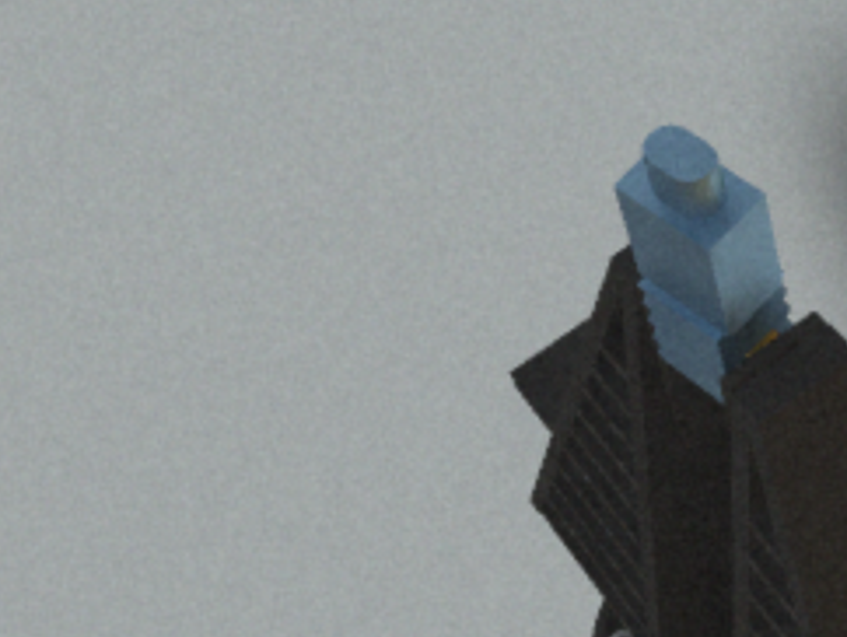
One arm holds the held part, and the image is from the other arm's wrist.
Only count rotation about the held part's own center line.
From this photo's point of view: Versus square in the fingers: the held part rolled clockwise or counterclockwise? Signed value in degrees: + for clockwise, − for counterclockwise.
-11

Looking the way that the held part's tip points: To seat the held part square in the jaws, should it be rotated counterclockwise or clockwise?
Counterclockwise

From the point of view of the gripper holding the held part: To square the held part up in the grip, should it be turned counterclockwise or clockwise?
Counterclockwise
